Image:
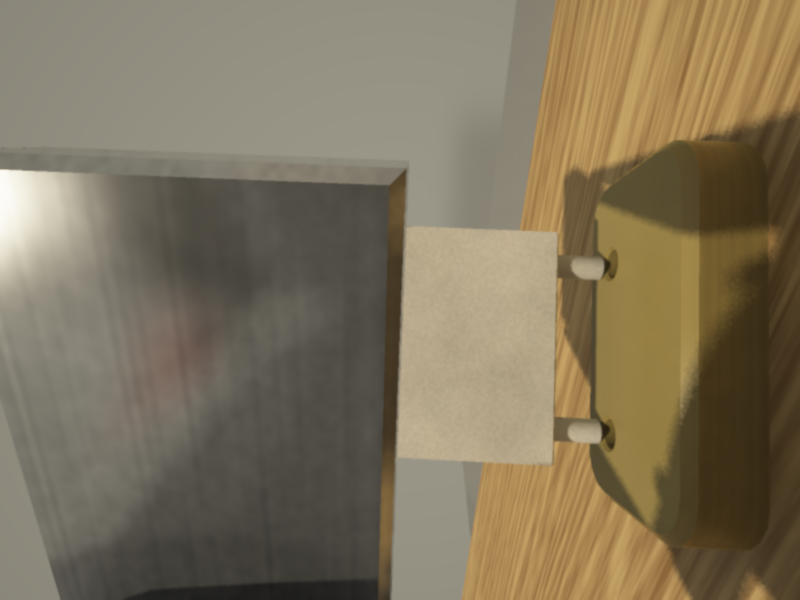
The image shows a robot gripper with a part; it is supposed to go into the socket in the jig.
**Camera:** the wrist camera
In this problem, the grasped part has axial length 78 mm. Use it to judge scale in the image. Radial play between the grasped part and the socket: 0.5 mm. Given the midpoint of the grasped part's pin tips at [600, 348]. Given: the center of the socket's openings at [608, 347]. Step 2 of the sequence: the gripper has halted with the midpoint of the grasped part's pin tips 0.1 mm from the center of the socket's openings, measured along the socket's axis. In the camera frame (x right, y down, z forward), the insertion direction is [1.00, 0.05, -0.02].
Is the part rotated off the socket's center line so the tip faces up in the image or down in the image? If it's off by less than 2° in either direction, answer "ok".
ok
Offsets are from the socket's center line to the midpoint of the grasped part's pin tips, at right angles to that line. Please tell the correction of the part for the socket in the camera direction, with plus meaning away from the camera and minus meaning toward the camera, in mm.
-4 mm
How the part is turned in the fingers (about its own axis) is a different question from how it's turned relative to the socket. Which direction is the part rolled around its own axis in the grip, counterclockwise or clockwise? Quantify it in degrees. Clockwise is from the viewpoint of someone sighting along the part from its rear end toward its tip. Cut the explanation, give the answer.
Counterclockwise, 24°
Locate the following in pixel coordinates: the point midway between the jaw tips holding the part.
[377, 326]
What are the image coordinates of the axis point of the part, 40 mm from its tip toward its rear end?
[432, 340]
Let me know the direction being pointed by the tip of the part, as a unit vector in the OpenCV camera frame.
[1.00, 0.05, -0.02]
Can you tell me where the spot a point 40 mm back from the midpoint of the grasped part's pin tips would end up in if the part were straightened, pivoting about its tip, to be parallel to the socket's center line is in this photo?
[432, 340]
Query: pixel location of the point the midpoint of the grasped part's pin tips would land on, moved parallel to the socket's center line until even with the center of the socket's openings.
[600, 348]
